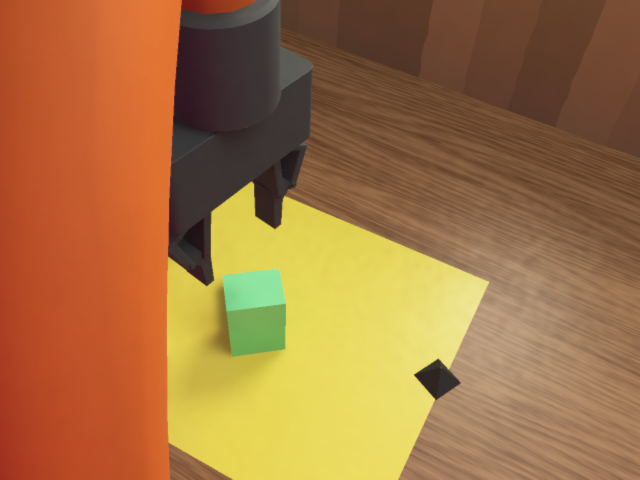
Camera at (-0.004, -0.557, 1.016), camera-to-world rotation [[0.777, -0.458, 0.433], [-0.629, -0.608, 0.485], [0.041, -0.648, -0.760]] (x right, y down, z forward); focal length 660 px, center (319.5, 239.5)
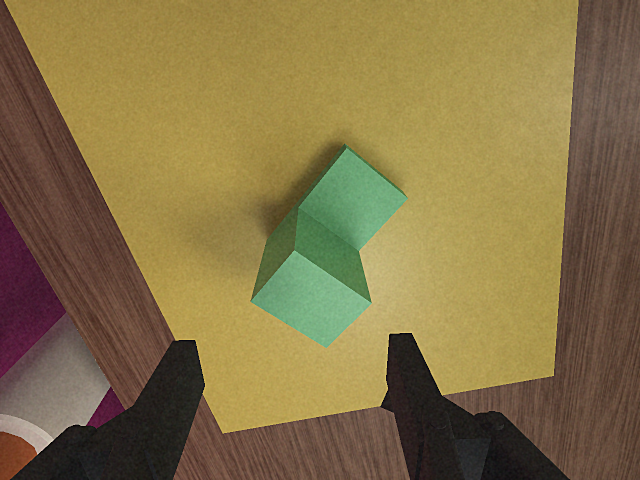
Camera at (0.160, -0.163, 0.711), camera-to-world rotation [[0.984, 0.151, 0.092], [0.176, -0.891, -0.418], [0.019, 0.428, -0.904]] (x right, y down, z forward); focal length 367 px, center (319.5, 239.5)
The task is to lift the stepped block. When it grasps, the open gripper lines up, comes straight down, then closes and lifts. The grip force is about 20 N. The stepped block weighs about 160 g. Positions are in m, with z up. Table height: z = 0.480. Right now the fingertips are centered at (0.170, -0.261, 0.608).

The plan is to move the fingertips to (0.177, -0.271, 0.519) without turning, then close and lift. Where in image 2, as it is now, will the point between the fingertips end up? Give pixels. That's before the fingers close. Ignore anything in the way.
(310, 267)

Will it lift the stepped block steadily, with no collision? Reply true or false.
true
